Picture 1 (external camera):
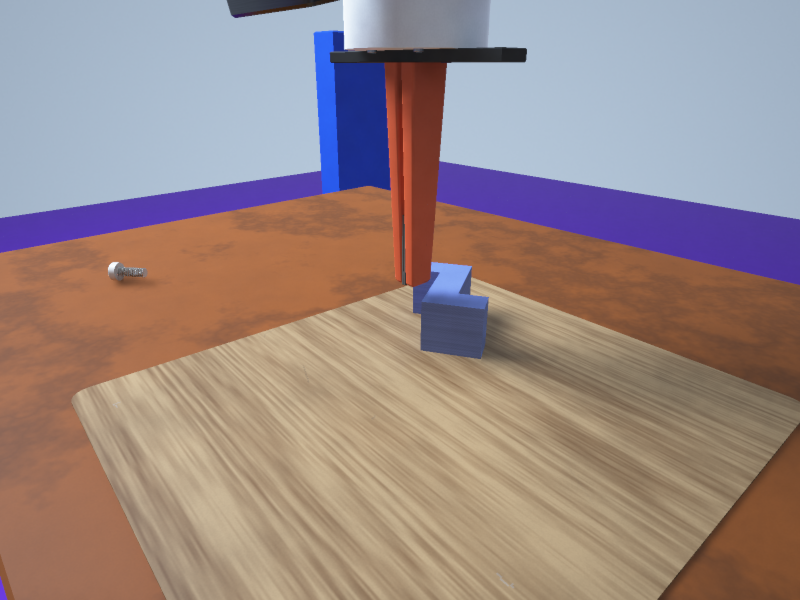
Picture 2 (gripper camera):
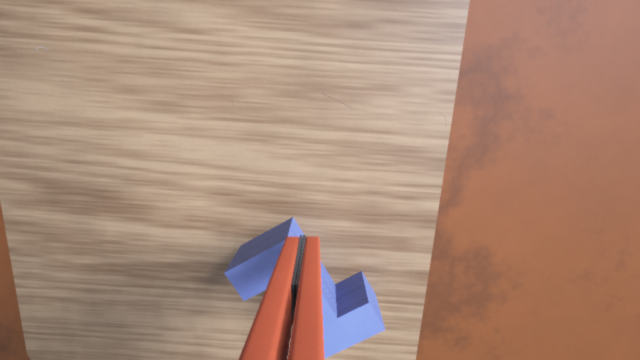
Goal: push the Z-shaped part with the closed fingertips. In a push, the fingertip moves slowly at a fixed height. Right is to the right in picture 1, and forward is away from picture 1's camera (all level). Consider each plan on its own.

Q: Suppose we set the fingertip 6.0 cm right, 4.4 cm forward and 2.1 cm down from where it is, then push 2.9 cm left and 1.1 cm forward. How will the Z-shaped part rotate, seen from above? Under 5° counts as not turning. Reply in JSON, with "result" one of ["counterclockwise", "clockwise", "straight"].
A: {"result": "counterclockwise"}

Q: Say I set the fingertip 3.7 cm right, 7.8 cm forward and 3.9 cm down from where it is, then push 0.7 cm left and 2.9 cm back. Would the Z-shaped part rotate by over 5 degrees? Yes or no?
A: No

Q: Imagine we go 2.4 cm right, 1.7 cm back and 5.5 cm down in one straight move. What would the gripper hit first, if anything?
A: The Z-shaped part

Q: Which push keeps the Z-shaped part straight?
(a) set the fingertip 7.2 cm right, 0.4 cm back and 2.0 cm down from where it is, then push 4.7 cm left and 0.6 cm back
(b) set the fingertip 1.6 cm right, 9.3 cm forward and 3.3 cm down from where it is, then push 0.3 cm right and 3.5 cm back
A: (b)

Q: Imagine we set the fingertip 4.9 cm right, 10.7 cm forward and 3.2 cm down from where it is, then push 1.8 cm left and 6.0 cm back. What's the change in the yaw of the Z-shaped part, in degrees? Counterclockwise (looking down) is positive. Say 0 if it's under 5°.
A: 0

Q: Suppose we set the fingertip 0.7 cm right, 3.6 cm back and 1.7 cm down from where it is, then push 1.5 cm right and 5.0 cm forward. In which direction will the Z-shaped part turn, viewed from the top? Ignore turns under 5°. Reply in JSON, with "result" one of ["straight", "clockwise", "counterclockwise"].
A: {"result": "straight"}

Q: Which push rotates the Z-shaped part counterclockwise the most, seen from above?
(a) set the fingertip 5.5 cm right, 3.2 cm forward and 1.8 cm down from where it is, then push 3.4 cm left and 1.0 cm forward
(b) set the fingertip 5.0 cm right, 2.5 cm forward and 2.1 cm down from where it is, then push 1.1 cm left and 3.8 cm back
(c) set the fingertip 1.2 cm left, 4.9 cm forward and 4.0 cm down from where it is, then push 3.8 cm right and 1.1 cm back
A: (a)
